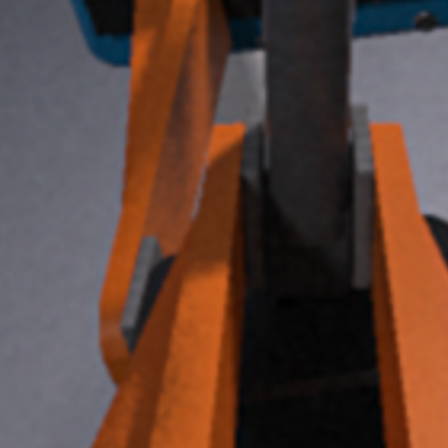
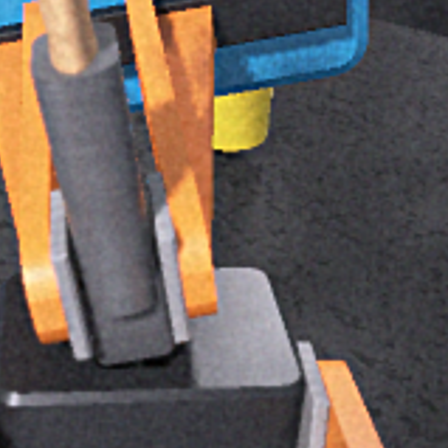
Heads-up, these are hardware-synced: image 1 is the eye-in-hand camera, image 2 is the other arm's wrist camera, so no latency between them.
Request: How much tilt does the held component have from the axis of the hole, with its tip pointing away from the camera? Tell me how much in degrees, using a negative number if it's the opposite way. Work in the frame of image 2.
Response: 1
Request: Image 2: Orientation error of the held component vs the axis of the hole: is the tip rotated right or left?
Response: Right
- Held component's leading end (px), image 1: (308, 271)
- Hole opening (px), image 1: (309, 277)
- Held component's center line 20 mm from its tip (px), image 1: (307, 134)
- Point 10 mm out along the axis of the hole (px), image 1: (294, 213)
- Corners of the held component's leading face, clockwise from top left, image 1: (268, 248), (346, 248), (350, 296), (266, 296)
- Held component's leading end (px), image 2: (134, 336)
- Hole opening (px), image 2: (134, 343)
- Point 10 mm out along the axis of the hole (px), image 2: (135, 283)
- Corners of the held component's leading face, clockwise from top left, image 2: (96, 321), (167, 308), (175, 352), (99, 366)
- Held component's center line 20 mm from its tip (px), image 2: (108, 213)
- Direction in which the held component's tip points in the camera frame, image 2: [0.16, 0.80, 0.58]
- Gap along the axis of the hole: 1.1 mm
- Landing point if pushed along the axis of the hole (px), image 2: (134, 342)
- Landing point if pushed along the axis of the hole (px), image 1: (309, 278)
